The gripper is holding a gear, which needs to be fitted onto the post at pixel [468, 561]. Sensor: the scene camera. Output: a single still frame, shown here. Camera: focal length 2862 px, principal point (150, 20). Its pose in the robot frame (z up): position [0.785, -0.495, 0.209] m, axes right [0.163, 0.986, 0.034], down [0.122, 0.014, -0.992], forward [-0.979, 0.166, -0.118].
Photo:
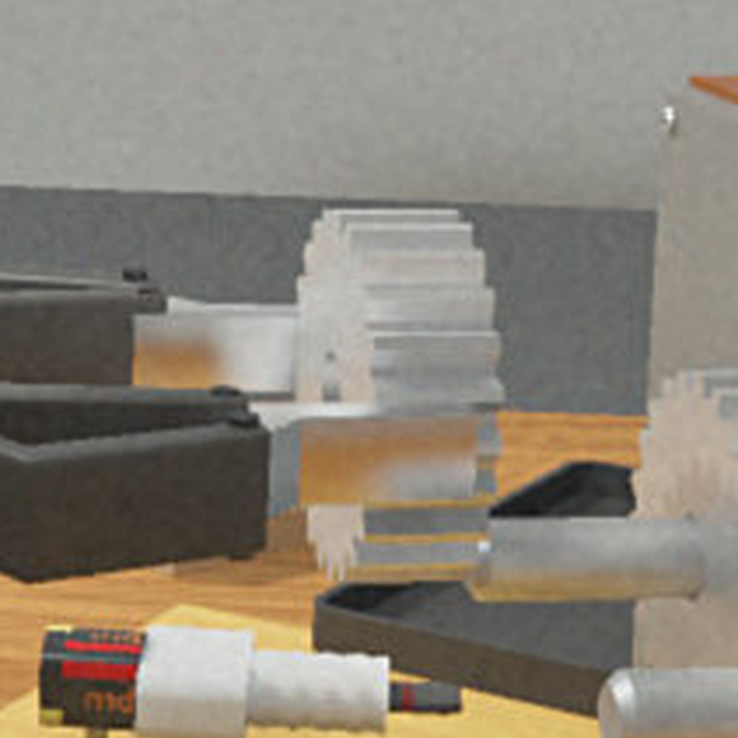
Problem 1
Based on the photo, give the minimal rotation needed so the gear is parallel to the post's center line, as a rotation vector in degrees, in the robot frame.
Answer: [0, 0, 0]
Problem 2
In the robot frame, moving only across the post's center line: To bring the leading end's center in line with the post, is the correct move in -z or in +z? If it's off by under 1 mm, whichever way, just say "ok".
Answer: -z
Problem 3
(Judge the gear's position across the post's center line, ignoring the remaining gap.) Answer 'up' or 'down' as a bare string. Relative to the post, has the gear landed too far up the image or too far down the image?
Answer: up
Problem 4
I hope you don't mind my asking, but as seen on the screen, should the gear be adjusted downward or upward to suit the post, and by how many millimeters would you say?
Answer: Downward, 26.5 mm
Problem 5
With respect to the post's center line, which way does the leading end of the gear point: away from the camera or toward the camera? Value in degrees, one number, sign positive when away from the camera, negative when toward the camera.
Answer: 0
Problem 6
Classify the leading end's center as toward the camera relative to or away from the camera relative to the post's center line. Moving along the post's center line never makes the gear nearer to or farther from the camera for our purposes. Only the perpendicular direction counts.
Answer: away
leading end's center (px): (450, 393)
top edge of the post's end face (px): (467, 531)
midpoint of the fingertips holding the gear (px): (414, 396)
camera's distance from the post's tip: 46.4 cm
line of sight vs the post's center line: 74 deg
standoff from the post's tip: 0.4 mm
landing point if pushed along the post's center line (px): (453, 393)
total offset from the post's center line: 27.3 mm
